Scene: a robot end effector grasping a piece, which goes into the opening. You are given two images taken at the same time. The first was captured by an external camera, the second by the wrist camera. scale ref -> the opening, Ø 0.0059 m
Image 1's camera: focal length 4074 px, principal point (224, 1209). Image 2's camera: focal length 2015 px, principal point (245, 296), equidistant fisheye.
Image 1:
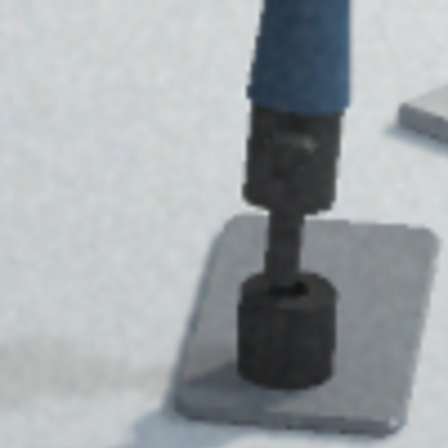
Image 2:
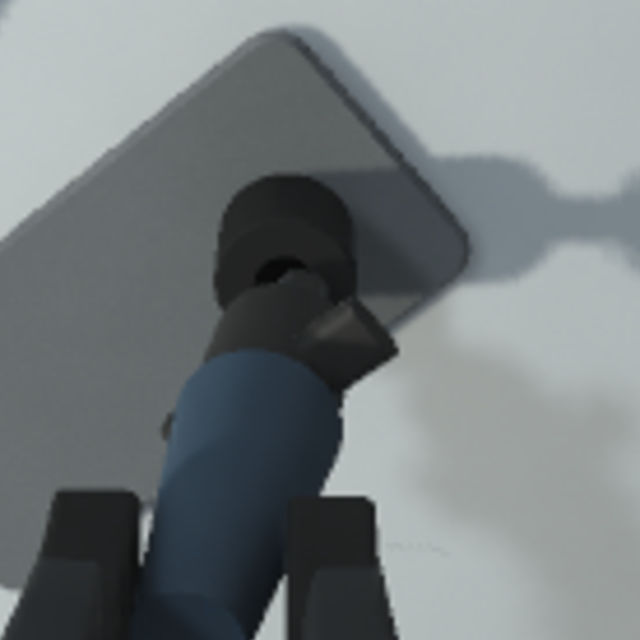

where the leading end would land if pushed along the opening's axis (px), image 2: (302, 284)
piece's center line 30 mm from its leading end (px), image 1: (300, 73)
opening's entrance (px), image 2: (285, 284)

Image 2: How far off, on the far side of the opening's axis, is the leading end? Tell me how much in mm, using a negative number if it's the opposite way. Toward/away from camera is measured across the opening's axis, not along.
0.0
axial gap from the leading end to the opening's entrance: 1.7 mm
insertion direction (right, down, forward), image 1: [-0.03, 0.79, 0.61]
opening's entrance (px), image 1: (288, 288)
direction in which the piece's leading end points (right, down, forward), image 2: [0.17, -0.45, 0.88]
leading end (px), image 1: (280, 281)
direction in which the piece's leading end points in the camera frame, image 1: [-0.09, 0.87, 0.49]

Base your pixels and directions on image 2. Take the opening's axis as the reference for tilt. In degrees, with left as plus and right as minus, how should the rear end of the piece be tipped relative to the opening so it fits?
-8°

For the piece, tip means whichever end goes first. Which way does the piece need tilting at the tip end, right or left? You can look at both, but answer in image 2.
Left
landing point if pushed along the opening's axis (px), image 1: (279, 292)
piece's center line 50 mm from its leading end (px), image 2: (208, 577)
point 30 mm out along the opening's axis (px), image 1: (296, 91)
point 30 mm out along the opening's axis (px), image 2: (281, 421)
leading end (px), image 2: (302, 291)

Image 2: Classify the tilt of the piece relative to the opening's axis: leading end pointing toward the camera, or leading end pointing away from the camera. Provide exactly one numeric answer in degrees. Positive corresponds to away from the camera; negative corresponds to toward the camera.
-4

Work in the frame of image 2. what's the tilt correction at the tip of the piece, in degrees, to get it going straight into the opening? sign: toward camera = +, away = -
-4°

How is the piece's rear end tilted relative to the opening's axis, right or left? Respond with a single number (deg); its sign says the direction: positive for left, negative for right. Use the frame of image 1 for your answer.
-3

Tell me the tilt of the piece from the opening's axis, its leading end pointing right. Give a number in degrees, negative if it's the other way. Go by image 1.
-3
